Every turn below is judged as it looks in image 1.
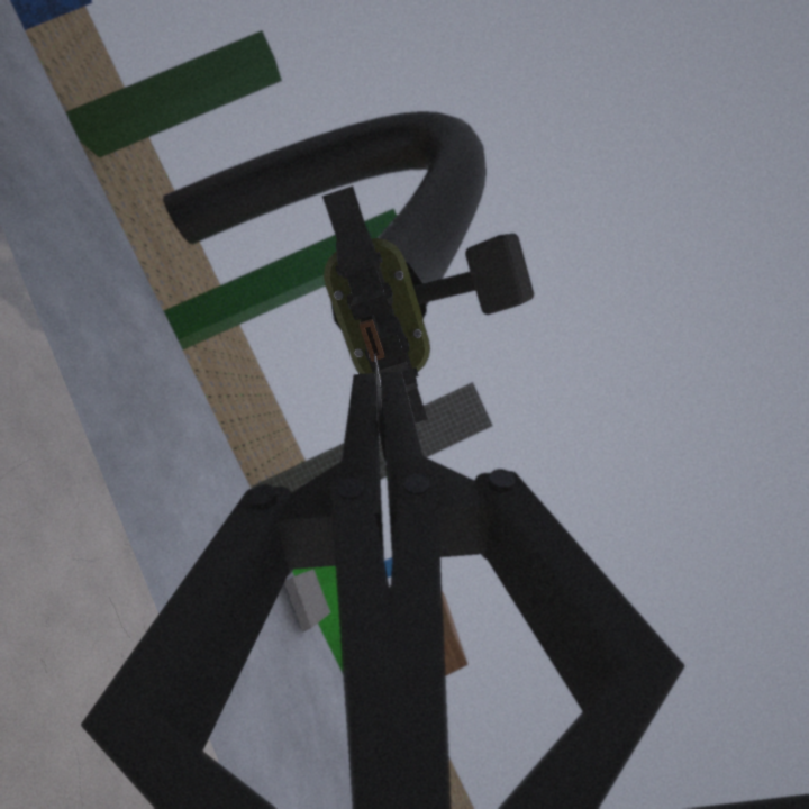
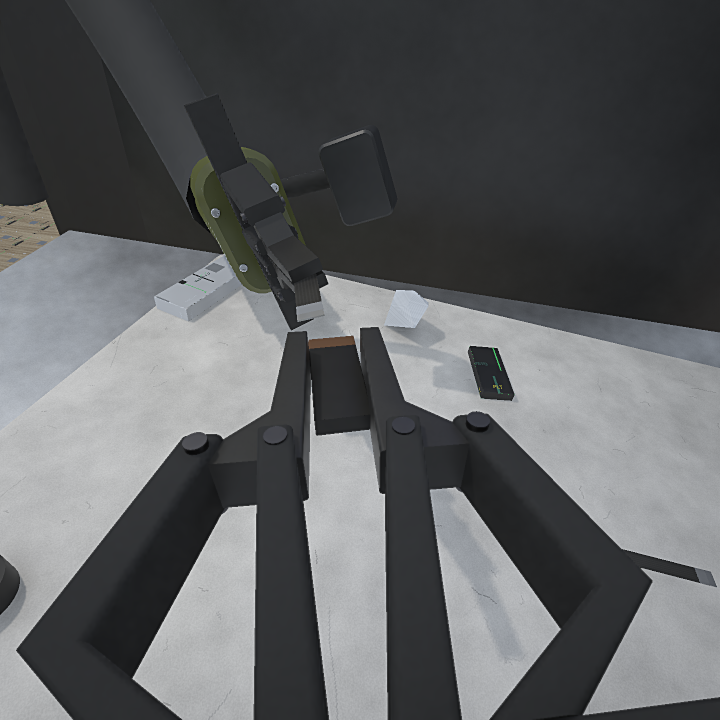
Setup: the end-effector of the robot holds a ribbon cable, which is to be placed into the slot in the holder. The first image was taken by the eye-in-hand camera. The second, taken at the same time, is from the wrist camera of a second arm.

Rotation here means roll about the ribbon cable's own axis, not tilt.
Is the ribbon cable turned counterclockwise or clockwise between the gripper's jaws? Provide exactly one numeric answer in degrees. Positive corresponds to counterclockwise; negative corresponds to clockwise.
7

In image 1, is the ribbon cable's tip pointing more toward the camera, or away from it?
Away
